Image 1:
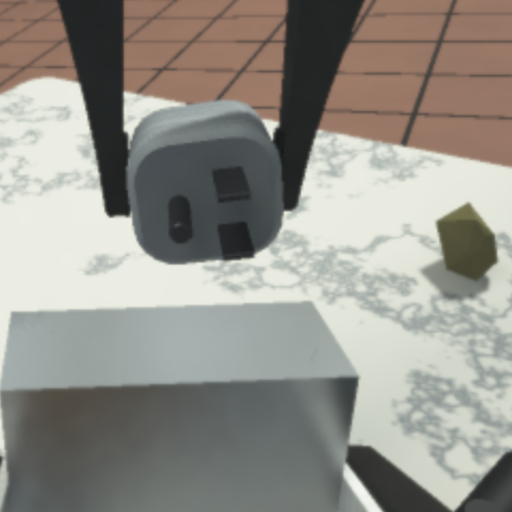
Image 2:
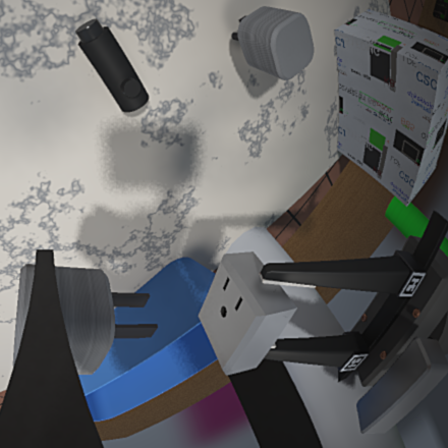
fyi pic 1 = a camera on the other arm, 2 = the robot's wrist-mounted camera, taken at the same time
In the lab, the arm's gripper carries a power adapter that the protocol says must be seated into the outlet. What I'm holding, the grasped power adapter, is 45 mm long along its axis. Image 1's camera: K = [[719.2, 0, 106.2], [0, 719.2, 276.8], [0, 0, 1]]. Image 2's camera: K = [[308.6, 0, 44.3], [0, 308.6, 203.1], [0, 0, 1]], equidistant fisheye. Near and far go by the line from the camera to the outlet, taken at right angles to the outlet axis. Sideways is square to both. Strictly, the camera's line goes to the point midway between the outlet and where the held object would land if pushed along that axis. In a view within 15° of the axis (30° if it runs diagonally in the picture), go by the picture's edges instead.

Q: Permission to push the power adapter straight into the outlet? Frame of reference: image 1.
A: Not yet. Swing the power adapter's tail end 6 deg to the left, pivoting on its tip. Twist it 8 deg anticlockwise, as seen from its tail end. Move the power adapter 10.6 mm to the left and 8.8 mm away from the viewer. Then guide it straight in.
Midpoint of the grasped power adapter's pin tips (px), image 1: (210,231)
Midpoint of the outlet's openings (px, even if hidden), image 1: (210,417)
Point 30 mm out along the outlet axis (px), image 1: (182,318)
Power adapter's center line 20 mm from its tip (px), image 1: (204,196)
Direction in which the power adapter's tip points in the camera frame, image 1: [-0.06, 0.45, -0.89]
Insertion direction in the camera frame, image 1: [0.04, 0.44, -0.90]
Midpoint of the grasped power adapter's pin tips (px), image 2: (145,323)
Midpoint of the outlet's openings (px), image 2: (228,302)
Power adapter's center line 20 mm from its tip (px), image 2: (90,322)
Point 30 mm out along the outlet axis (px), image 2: (166,309)
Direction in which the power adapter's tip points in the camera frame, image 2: [0.99, 0.09, 0.05]
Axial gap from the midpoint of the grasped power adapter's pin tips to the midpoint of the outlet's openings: 43.6 mm
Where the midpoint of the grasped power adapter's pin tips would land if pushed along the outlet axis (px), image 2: (246,310)
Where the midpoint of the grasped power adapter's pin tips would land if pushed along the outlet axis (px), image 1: (263,348)

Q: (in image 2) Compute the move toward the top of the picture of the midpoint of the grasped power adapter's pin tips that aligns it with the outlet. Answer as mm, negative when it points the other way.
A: 4.4

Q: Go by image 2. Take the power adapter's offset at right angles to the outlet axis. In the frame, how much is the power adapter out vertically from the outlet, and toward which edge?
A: 4.4 mm, toward the bottom edge
